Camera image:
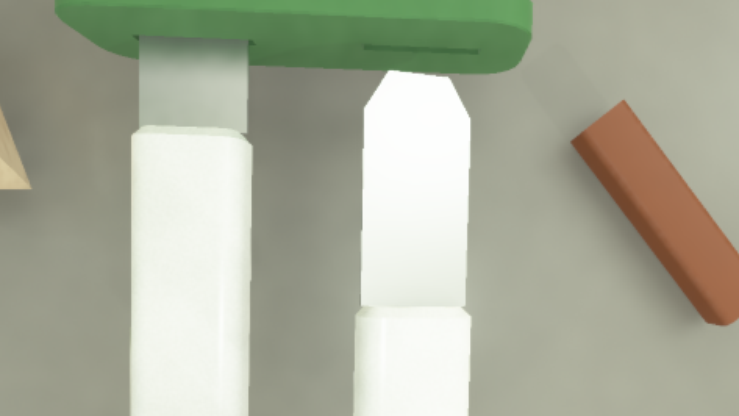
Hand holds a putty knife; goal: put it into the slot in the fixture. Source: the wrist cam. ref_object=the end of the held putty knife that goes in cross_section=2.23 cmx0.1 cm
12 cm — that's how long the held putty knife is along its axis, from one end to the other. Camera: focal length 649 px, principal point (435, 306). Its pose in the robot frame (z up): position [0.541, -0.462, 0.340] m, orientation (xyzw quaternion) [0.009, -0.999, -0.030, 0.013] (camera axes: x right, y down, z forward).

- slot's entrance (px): (421, 49)
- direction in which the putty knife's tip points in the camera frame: [0.03, -1.00, -0.06]
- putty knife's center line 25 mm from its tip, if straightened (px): (415, 200)
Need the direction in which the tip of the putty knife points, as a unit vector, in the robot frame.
[-0.01, -1.00, 0.00]
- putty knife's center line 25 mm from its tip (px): (416, 200)
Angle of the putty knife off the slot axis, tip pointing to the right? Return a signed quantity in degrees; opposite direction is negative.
0
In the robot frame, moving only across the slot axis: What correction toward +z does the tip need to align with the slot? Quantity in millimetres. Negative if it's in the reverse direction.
-6.3
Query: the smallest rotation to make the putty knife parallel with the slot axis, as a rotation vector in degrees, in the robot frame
[0, 0, 0]
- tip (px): (419, 74)
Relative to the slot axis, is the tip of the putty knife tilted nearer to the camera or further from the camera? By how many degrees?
0°
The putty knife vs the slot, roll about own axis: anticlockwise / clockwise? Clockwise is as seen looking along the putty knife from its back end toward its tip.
clockwise
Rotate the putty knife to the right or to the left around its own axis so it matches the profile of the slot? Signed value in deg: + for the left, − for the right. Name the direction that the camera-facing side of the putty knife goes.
18
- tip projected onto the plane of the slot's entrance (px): (420, 39)
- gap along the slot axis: 6.9 mm
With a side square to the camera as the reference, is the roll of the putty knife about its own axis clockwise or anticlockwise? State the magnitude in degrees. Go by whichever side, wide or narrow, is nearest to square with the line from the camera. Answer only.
17° clockwise
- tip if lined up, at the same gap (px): (420, 83)
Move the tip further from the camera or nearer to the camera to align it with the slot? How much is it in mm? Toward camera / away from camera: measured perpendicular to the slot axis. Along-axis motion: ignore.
6.3 mm further
